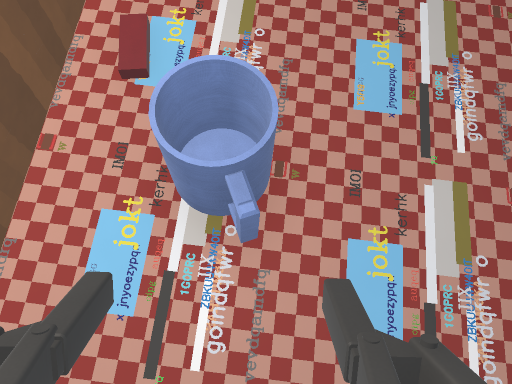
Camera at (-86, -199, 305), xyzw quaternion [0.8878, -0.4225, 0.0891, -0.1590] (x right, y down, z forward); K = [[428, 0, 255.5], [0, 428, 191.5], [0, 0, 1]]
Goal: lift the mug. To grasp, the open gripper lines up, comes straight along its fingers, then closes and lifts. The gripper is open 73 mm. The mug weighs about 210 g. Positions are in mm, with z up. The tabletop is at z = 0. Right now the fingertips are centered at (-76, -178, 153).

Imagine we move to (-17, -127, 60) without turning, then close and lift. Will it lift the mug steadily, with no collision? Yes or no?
Yes

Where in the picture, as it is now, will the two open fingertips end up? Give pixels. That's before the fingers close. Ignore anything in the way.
(166, 182) and (285, 186)
